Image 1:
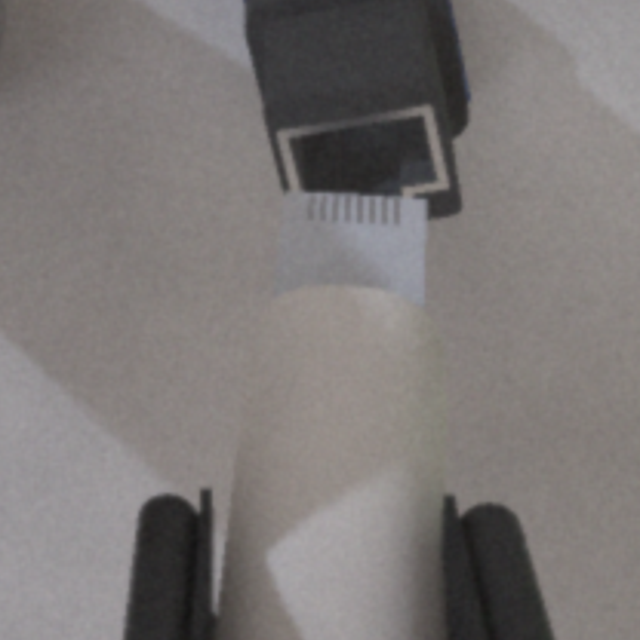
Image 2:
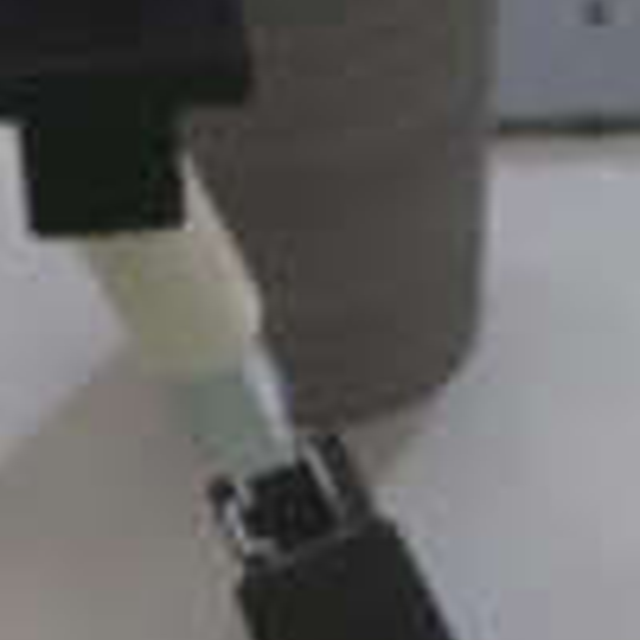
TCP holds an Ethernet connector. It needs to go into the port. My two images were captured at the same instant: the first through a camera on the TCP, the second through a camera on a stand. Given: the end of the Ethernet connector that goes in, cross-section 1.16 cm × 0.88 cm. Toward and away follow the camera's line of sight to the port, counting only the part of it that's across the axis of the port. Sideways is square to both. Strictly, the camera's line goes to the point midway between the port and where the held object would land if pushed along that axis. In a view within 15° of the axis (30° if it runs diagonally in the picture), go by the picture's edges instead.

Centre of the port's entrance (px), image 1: [362, 159]
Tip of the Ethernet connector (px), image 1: [354, 224]
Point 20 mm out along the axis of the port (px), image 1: [371, 292]
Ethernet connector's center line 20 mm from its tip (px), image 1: [344, 388]
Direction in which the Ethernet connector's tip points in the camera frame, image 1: [0.19, -0.49, 0.85]
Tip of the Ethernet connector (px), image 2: [259, 435]
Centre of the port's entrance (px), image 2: [293, 504]
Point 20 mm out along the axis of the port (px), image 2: [234, 370]
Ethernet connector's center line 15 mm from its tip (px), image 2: [201, 330]
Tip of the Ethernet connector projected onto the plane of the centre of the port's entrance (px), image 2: [286, 498]
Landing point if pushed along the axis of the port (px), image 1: [350, 164]

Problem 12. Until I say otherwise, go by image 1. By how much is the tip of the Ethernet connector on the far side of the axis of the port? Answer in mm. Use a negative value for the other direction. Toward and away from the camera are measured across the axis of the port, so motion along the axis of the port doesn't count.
1

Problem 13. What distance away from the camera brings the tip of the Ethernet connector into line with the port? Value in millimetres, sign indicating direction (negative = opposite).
-1

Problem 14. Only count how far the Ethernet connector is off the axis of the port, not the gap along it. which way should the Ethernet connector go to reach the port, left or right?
right

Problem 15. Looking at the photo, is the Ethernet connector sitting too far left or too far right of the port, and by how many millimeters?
Too far left, 1 mm

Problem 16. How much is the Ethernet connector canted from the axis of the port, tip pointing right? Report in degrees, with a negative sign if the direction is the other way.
4.0

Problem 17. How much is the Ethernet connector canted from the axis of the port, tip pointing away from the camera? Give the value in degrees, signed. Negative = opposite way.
-4.2

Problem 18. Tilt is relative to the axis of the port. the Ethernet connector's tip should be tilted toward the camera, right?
no

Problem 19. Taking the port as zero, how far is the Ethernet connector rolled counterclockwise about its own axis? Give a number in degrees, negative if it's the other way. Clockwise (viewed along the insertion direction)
-12.4

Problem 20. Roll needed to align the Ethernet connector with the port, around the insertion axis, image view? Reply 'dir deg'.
ccw 12.4

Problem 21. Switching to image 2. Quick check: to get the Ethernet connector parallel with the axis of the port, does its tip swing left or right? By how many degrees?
Left, 3.7 degrees

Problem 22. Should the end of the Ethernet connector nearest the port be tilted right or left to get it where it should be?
left
